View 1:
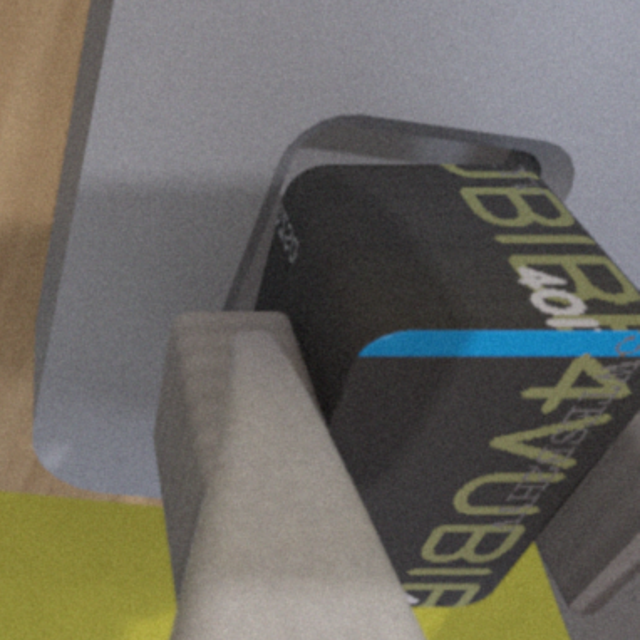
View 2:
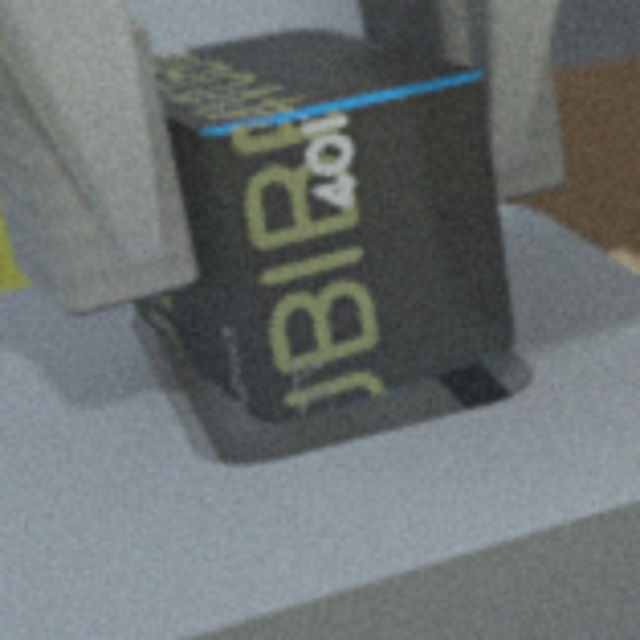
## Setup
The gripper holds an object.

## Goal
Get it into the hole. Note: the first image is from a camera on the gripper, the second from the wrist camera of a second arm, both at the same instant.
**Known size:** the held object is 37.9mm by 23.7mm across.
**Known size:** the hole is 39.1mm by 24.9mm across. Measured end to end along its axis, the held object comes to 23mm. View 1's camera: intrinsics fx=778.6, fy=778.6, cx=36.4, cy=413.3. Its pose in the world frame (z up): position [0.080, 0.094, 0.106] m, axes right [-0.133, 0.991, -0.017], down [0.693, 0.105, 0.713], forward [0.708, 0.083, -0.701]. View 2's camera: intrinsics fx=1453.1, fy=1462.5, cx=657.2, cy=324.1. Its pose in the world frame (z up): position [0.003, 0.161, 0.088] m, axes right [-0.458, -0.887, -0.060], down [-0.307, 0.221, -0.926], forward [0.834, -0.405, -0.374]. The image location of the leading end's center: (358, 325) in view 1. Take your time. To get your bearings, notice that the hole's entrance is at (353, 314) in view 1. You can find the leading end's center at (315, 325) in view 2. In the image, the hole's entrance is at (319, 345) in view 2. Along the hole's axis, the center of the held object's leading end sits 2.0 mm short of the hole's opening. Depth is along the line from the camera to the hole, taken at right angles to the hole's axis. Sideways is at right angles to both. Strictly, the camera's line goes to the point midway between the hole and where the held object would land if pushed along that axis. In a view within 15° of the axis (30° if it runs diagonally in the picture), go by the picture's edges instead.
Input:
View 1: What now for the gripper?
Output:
Twist the object 8 degrees clockwise, as seen from its rear end. Then push it straight in.
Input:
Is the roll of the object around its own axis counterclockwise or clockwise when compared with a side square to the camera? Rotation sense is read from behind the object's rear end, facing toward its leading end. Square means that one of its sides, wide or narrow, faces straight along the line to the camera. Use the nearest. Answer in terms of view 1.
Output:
Clockwise
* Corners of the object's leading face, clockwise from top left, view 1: (290, 163), (551, 163), (407, 441), (219, 441)
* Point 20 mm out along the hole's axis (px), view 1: (411, 449)
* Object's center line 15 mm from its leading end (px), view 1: (403, 426)
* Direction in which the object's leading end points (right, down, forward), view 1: [0.00, -0.72, 0.69]
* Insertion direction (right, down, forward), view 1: [0.02, -0.71, 0.70]
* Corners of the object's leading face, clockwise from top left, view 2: (127, 307), (351, 247), (530, 345), (267, 431)
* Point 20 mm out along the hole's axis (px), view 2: (285, 133)
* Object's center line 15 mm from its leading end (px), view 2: (287, 166)
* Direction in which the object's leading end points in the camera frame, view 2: [0.08, 0.93, 0.37]
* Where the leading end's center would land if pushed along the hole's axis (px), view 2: (319, 345)
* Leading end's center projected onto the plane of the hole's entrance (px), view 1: (353, 313)
